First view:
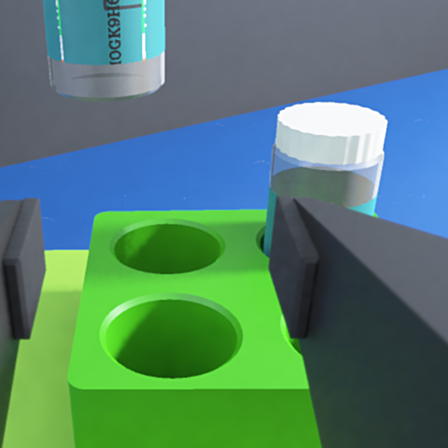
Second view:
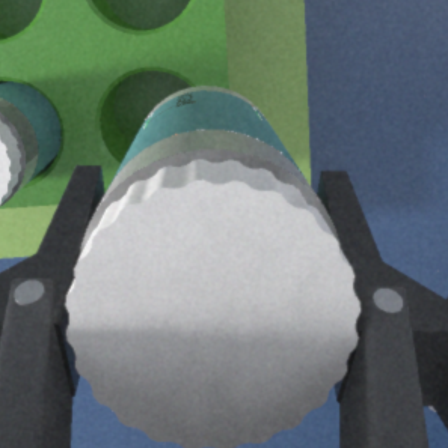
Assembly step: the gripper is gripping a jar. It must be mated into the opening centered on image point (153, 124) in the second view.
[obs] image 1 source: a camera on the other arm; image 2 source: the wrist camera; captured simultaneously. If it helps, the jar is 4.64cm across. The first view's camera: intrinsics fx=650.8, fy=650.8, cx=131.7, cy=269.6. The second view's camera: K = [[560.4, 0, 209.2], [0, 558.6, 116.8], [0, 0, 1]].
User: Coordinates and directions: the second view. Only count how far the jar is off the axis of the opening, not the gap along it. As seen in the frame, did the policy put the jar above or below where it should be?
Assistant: Above
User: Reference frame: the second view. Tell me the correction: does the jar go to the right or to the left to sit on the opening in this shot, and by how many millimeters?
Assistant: To the left, 24.1 millimeters
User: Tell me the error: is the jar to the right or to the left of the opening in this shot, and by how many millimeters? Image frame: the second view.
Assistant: To the right, 24.1 millimeters
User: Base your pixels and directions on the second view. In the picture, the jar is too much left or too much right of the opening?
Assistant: Too much right
